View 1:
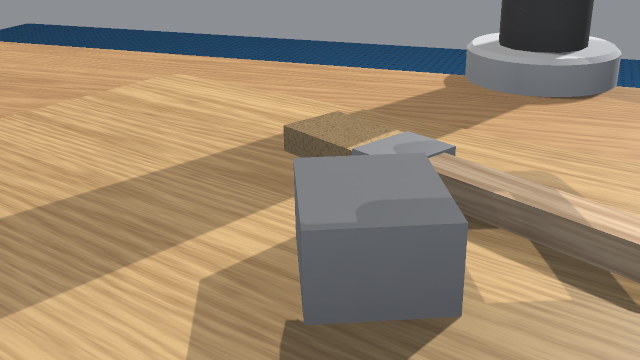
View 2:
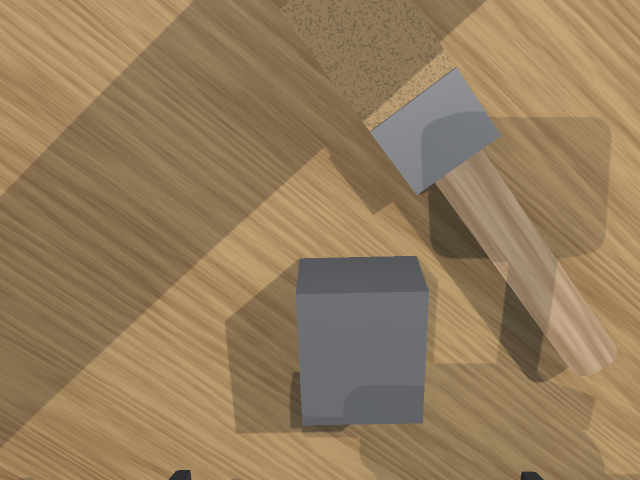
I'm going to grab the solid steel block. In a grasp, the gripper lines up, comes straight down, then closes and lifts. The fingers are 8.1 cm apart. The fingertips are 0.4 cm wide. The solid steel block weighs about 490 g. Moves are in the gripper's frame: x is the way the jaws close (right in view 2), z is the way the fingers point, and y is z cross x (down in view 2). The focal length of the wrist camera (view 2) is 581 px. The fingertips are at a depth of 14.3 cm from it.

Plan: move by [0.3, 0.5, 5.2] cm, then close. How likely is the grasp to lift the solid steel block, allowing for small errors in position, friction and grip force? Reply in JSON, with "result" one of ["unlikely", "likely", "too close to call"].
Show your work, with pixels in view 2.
Open fingertips: [235, 368] and [480, 369]
Their height above the table: 3.2 cm
Way in: clear.
Between the pads: nothing. They close 0.4 cm short of it.
Answer: {"result": "unlikely"}

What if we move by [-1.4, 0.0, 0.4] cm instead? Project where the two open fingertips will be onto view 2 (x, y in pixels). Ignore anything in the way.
[139, 463] and [460, 465]
